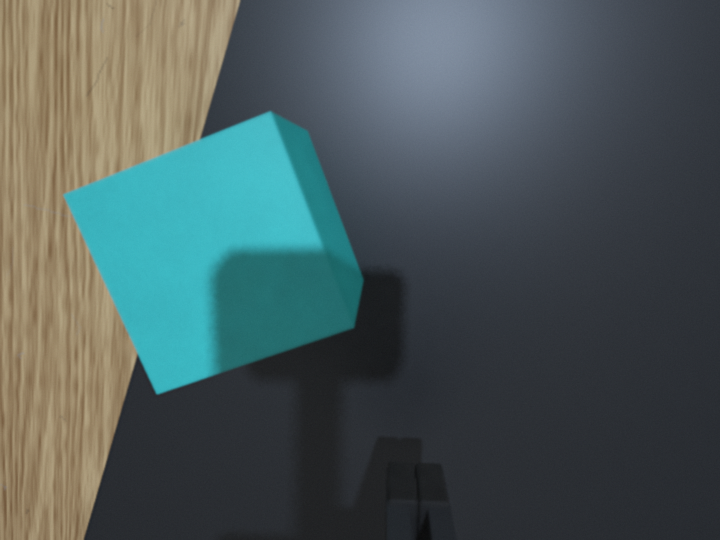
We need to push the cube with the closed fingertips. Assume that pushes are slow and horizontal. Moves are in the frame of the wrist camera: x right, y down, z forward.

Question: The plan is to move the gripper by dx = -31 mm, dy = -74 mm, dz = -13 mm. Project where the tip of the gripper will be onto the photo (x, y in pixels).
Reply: (295, 225)

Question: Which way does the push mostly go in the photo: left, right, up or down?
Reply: up

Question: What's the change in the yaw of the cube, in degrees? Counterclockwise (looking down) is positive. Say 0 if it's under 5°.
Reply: 43

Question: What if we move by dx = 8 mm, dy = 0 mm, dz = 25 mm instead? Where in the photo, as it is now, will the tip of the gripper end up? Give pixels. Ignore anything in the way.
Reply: (430, 462)

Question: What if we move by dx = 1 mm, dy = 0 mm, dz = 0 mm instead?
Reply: (416, 496)
